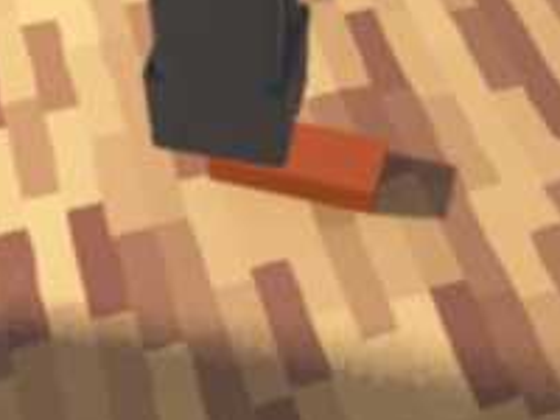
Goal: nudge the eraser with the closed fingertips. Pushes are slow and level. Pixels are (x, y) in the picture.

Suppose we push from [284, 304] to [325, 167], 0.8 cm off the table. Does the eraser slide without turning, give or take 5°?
No
